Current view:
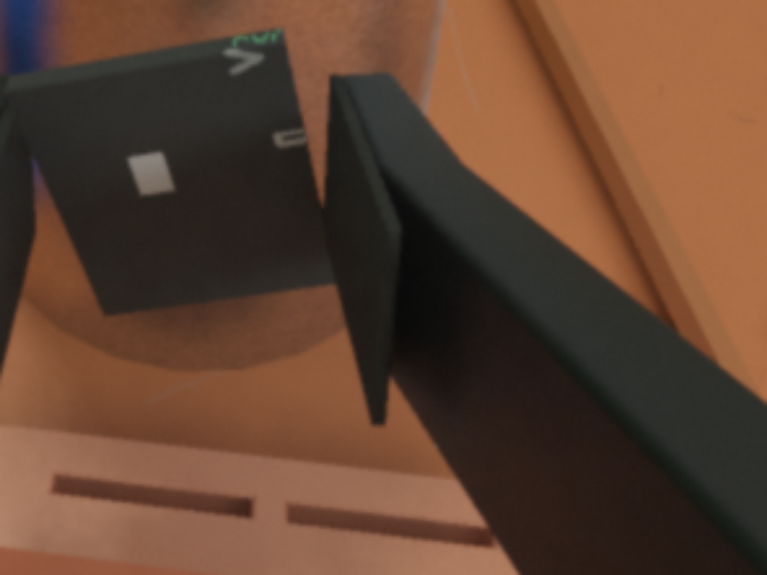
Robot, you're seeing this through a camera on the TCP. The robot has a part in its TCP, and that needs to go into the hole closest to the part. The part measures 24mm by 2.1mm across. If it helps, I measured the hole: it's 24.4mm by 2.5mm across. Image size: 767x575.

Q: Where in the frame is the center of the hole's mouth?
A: [151, 494]
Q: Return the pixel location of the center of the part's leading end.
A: [218, 293]
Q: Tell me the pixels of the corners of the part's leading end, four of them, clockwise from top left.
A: [105, 301], [335, 268], [337, 285], [104, 318]
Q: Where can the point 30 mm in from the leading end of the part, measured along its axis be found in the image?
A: [147, 76]
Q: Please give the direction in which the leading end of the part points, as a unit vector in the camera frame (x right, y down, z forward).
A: [0.23, 0.72, 0.65]
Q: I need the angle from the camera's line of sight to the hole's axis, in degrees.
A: 27 degrees
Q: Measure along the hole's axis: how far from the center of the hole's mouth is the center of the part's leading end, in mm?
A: 35.3 mm
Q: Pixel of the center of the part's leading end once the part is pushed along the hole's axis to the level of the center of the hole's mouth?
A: [201, 468]
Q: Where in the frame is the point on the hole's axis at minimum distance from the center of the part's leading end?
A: [159, 321]
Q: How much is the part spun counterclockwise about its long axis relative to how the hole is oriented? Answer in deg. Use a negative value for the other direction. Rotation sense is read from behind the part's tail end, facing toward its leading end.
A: +6
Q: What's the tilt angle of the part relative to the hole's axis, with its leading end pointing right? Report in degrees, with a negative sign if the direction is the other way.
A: +15
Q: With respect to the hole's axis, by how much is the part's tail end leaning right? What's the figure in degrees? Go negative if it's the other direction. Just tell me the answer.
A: -15
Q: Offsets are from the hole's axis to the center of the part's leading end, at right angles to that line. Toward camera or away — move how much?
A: 4.0 mm toward the camera.
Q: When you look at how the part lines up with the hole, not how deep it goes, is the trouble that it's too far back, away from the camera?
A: Yes
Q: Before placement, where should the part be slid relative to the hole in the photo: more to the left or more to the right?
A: It should be slid more to the left.
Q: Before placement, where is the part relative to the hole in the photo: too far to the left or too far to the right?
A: It's too far to the right.
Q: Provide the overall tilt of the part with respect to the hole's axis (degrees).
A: 15 degrees
